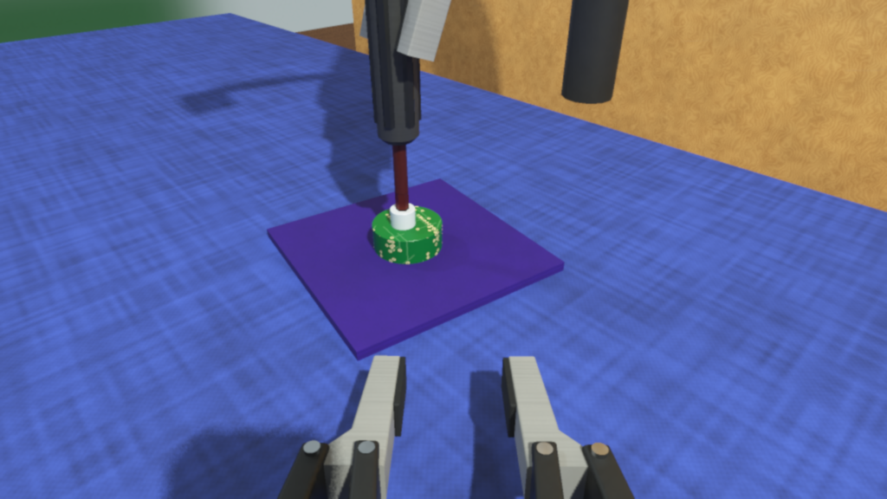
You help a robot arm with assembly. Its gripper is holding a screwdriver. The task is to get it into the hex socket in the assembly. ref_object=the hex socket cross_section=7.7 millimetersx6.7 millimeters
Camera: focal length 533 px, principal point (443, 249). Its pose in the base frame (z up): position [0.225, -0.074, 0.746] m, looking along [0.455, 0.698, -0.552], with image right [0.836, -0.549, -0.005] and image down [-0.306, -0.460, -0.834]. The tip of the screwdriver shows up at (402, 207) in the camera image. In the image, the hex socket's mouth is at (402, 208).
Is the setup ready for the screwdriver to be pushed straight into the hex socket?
Yes. It's lined up and straight, so push it straight in.
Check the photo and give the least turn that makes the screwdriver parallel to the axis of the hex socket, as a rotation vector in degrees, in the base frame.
[0, 0, 0]
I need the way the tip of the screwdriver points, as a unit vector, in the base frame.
[0.00, 0.00, -1.00]
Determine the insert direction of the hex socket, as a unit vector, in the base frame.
[0.00, 0.00, -1.00]
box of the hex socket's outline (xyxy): [395, 205, 409, 211]
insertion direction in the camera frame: [0.00, 0.83, 0.55]
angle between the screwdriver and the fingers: 19°
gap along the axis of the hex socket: 0.2 mm
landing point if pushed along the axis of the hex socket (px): (402, 208)
